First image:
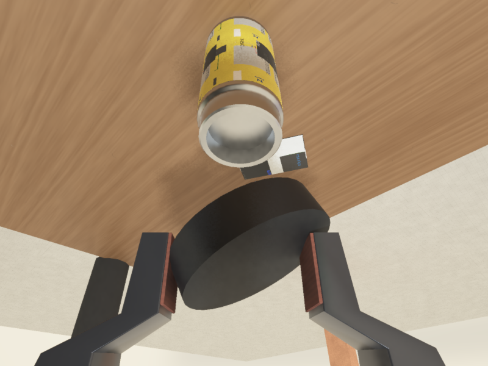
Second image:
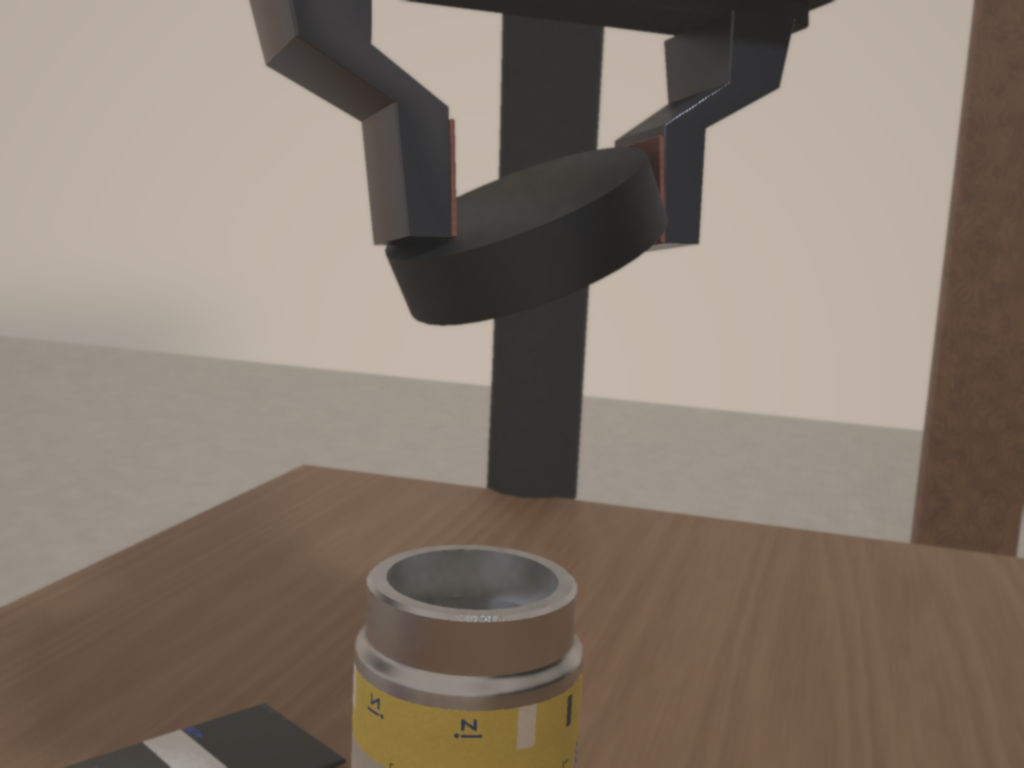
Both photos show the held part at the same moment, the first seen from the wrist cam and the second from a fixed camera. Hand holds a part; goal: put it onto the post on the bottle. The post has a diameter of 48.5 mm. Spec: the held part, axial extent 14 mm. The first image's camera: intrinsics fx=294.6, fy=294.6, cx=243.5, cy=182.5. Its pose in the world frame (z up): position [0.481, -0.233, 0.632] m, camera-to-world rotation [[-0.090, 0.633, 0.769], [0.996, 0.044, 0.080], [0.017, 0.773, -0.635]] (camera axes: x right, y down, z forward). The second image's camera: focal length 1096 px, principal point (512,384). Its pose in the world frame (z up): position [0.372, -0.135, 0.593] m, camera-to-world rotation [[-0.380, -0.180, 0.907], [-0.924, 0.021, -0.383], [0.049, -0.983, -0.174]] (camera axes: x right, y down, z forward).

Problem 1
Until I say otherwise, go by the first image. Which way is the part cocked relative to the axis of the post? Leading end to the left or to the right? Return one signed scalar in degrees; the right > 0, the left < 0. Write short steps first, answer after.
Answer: Leading end at (243,232)
10 mm back along its center line: (256,255)
If it were straight, that would be at (243,258)
The difference has a component of 12.9 px to the right
At about 2.96 px/mm, that's 12.9 / 2.96 = 4.4 mm
Its rear end leans asin(4.4 / 10) = 26° that way, so its leading end points to the left
Final answer: -26
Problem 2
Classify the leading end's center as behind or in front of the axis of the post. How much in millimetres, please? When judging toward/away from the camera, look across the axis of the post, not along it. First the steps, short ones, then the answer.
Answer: The first image: leading end at (243,232), post at (240,140)
The second image: leading end at (537,263), post at (472,577)
Let g be the gap along the axis, d the offset away from the first image's camera, and s the offset to the right in the first image
s ≈ 0.5 mm
In the first image it looks 32.6 mm out along the axis: 0.67 g + 0.74 d = 32.6
In the second image it looks 62.3 mm out along the axis: 0.94 g + 0.31 d - 0.15 s = 62.3
Solving: g = 73.9 mm, d = -22.8 mm
Final answer: 22.8 mm in front
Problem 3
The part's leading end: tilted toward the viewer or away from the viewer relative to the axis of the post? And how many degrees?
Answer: 0°
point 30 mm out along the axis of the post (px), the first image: (241,180)
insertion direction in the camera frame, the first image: [-0.02, -0.77, 0.63]
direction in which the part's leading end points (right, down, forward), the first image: [-0.45, -0.69, 0.56]
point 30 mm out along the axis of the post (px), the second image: (478,450)
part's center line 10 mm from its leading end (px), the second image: (520,217)
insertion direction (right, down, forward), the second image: [-0.05, 0.98, 0.17]
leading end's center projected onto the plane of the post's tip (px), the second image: (518,613)
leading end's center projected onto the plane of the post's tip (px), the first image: (241,106)
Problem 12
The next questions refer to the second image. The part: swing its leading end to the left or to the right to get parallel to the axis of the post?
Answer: left
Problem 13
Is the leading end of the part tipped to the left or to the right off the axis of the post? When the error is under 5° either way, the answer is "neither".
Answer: right
